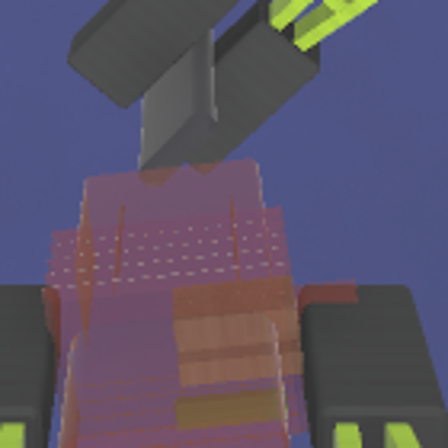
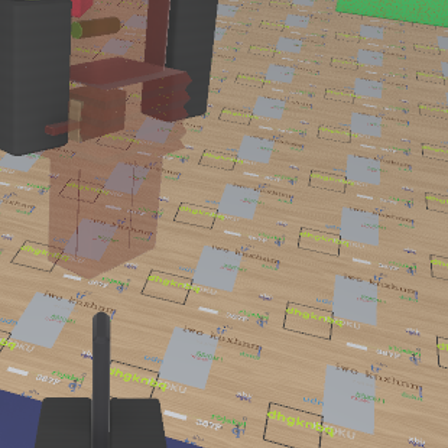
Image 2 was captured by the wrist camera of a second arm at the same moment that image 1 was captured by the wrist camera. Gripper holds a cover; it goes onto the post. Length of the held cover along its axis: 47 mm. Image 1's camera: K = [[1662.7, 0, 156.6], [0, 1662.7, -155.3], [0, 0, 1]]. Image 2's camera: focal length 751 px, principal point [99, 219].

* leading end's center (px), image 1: [176, 210]
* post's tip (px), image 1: [177, 152]
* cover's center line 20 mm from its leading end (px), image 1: [176, 304]
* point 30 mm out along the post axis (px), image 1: [175, 301]
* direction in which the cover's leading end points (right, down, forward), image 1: [0.01, -0.20, 0.98]
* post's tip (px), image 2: [101, 324]
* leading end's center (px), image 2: [102, 254]
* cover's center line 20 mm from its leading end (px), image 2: [109, 141]
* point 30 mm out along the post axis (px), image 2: [102, 159]
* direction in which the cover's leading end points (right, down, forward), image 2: [-0.05, 0.91, 0.40]
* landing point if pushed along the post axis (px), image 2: [102, 324]
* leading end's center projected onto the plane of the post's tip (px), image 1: [177, 151]
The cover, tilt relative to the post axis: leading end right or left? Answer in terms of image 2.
left
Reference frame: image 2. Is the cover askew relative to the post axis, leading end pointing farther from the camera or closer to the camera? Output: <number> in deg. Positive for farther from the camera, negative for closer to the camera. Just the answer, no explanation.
3
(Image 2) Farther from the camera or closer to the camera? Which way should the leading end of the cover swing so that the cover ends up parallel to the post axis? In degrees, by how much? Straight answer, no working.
3 degrees closer
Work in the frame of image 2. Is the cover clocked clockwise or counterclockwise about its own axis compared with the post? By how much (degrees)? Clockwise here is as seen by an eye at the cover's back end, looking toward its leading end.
41 degrees clockwise
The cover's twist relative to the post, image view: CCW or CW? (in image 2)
CW
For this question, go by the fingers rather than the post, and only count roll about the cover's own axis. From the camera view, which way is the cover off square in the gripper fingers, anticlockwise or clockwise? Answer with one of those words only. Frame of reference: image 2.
anticlockwise
